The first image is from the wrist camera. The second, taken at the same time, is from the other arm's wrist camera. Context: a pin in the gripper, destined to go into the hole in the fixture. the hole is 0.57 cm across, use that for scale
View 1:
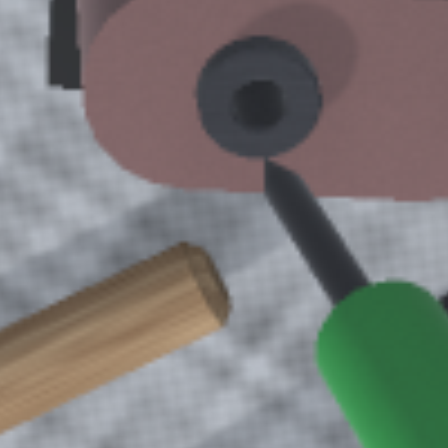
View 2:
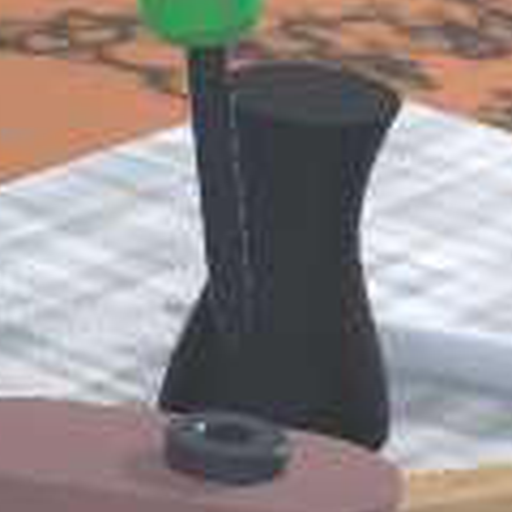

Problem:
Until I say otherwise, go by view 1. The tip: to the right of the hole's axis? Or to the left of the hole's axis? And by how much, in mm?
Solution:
0.5 mm left

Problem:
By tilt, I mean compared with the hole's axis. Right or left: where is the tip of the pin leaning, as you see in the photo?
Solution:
left

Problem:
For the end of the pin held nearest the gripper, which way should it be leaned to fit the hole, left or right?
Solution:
left
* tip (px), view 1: (266, 160)
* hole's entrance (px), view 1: (260, 105)
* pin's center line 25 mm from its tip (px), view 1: (343, 281)
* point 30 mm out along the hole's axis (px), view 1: (291, 252)
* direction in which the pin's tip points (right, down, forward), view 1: [-0.35, -0.49, 0.80]
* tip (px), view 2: (235, 357)
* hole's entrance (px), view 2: (227, 432)
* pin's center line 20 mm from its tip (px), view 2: (217, 170)
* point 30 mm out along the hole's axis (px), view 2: (257, 151)
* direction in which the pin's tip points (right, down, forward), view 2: [0.12, 0.94, 0.31]
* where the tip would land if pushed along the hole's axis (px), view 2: (228, 424)
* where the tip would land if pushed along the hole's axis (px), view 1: (259, 127)
